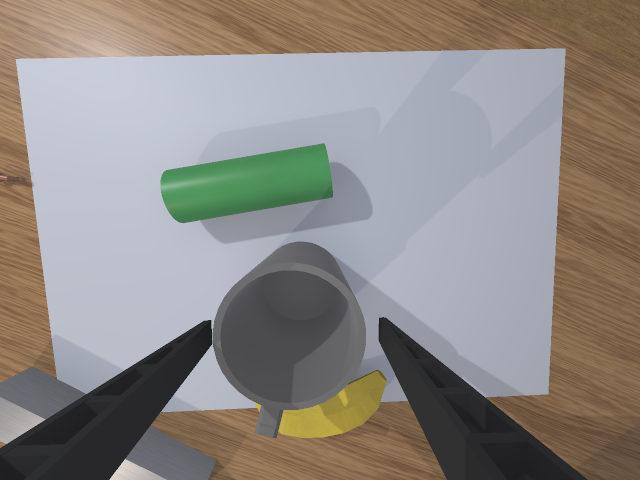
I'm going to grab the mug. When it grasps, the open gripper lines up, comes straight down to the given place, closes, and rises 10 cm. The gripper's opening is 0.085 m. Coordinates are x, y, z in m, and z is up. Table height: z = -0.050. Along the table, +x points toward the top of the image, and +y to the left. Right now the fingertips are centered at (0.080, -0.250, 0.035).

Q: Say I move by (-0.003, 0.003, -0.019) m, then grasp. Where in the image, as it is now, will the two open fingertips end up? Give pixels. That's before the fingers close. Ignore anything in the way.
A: (219, 323) and (364, 320)

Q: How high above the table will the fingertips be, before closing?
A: 0.066 m

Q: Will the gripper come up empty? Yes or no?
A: No

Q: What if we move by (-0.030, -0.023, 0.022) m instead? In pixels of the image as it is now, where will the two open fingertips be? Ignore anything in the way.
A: (246, 421) and (441, 416)

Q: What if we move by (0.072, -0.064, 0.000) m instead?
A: (338, 189) and (509, 187)

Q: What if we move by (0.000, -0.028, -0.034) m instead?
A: (277, 307) and (408, 305)

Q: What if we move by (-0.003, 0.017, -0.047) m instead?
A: (215, 305) and (337, 303)
